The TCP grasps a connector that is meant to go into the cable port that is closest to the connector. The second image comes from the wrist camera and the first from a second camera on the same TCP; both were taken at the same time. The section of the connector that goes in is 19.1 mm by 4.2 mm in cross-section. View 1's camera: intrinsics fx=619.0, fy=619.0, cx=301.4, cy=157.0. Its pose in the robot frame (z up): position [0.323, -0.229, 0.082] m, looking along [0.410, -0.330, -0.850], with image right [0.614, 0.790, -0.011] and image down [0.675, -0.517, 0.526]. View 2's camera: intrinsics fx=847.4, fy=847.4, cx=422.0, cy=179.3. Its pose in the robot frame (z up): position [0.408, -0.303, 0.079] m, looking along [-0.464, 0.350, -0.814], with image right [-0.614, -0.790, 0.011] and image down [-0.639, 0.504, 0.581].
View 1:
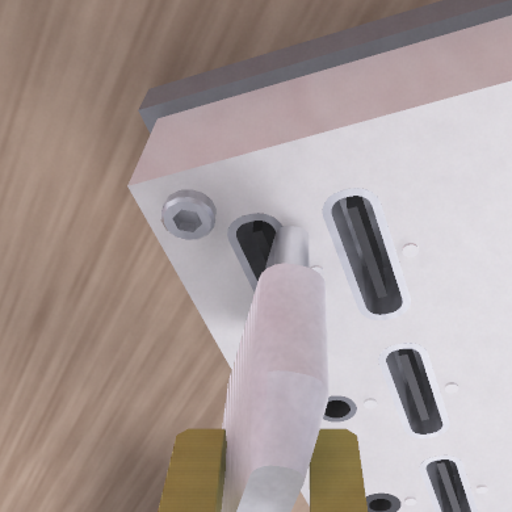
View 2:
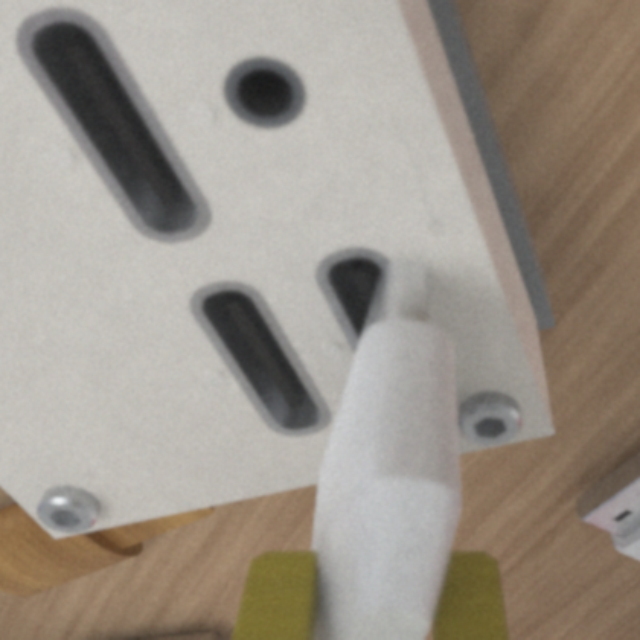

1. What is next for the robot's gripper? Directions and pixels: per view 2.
Turn the connector 32° counterclockwise, as seen from its tail end. Then guide it straight in.
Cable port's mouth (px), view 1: (277, 280)
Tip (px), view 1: (277, 282)
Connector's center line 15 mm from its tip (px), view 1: (271, 379)
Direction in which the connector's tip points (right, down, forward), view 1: [0.01, -0.53, 0.85]
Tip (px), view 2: (384, 335)
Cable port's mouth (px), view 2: (384, 335)
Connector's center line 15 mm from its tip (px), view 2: (379, 476)
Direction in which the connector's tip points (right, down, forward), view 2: [-0.01, -0.58, 0.81]
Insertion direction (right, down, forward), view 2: [-0.01, -0.58, 0.81]
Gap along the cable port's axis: 0.2 mm
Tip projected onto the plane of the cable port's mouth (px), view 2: (384, 334)
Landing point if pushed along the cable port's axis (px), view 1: (277, 281)
